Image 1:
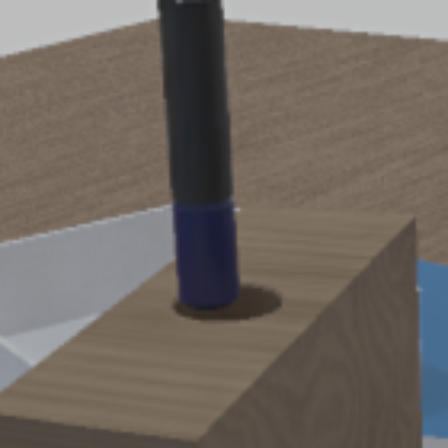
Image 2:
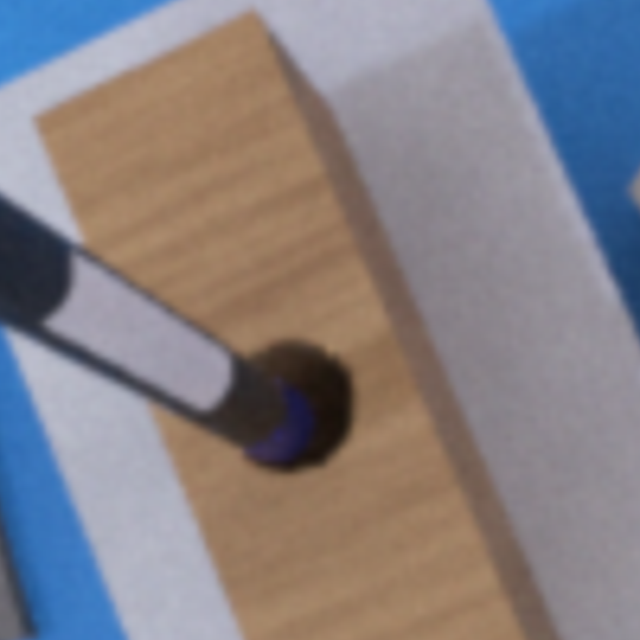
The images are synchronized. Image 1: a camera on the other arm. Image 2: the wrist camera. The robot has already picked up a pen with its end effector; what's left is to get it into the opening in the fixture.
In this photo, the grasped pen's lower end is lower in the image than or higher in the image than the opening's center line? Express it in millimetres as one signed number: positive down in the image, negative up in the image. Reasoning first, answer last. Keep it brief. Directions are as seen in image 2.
Leading end at (276, 424), opening at (290, 406)
Gap along the axis ≈ 0.1 mm
Pushed straight in, it lands at (277, 424)
Its miss has a component of 17.6 px down in the image
Scale that way ≈ 9.41 px/mm
Offset = 17.6 / 9.41 = 1.9 mm
Answer: +1.9

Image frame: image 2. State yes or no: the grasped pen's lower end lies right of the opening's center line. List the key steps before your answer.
Leading end at (276, 424), opening at (290, 406)
Gap along the axis ≈ 0.1 mm
Pushed straight in, it lands at (277, 424)
Its miss has a component of 13.3 px left
Scale that way ≈ 9.35 px/mm
Offset = 13.3 / 9.35 = 1.4 mm
Answer: No

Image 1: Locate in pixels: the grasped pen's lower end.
(209, 302)

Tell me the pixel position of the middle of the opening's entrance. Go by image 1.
(227, 301)

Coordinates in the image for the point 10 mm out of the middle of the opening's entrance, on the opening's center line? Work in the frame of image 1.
(223, 227)

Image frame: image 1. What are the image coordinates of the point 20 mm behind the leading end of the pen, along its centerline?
(199, 152)

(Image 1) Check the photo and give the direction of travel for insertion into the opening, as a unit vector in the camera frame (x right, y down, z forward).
[0.08, 0.96, 0.28]

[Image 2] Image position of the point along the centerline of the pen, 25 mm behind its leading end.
(224, 393)

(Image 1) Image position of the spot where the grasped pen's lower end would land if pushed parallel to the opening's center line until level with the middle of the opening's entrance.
(209, 303)
